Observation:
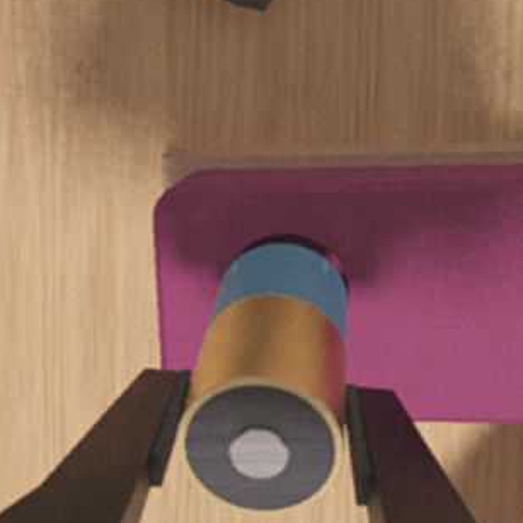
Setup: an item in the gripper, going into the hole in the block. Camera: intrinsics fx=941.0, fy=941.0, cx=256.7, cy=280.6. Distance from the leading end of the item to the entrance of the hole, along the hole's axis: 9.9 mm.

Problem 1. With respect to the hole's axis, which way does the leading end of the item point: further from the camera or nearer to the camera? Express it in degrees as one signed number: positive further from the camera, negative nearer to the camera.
-11
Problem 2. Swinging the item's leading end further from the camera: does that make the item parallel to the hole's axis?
Yes
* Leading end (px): (282, 302)
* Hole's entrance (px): (286, 294)
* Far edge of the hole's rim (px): (269, 351)
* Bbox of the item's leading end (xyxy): [218, 243, 347, 358]
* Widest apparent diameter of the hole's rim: 125 px
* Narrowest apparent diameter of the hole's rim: 120 px
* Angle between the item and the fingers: 12°
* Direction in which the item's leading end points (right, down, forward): [0.10, -0.43, 0.90]
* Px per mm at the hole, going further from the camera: 4.6
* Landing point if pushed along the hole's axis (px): (286, 290)
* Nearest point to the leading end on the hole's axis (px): (282, 307)
